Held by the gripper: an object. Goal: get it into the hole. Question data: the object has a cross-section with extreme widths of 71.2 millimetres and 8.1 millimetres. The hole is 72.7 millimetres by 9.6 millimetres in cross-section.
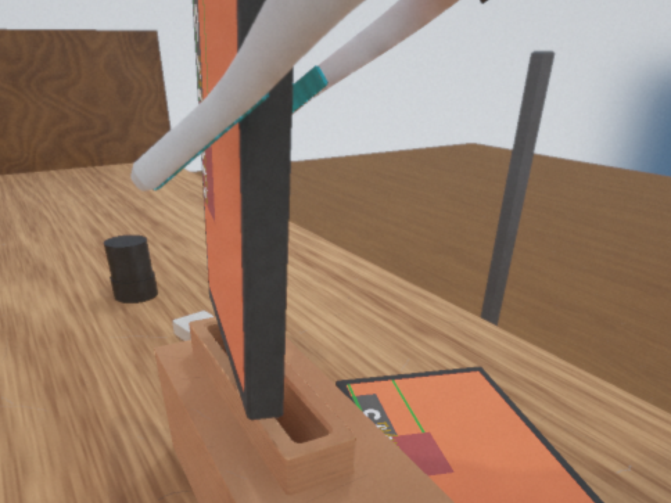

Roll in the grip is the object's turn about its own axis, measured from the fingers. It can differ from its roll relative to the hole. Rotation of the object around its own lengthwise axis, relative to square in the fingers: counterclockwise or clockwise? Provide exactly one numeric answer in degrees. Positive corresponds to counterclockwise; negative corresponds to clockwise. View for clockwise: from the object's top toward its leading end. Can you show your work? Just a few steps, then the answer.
Across its leading end, its midline runs from x=225, y=346 to x=252, y=344
Square in the fingers, that would run from x=226, y=343 to x=252, y=347
So it's rolled about 28° counterclockwise
=> 28
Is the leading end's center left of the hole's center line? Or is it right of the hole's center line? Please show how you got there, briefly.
Leading end at x=239, y=345, hole at x=257, y=368
Gap along the axis ≈ 10.4 mm
Pushed straight in, it lands at x=242, y=378
Its miss has a component of 16.0 px left
Scale that way ≈ 3.54 px/mm
Offset = 16.0 / 3.54 = 4.5 mm
=> Left
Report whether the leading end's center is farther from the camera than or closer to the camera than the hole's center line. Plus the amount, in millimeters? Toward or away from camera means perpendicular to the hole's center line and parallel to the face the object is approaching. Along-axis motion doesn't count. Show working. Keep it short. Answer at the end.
Leading end at x=239, y=345, hole at x=257, y=368
Gap along the axis ≈ 10.4 mm
Pushed straight in, it lands at x=242, y=378
Its miss has a component of 8.1 px closer to the camera
Scale that way ≈ 1.77 px/mm
Offset = 8.1 / 1.77 = 4.6 mm
=> Closer, 4.6 mm
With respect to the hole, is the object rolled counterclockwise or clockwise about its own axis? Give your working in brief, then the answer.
Across its leading end, its midline runs from x=225, y=346 to x=252, y=344
Matched to the hole, that would run from x=226, y=347 to x=252, y=342
So it's rolled about 11° clockwise
=> Clockwise
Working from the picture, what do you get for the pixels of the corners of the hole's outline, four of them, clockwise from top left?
x=204, y=323, x=231, y=318, x=332, y=431, x=295, y=442
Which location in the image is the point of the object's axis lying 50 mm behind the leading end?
x=234, y=137
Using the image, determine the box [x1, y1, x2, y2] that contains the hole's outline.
[204, 318, 332, 442]
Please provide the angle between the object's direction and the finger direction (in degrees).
52°
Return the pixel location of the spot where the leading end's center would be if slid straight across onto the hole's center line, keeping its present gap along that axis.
x=255, y=336
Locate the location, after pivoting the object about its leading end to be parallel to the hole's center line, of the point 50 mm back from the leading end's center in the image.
x=219, y=137
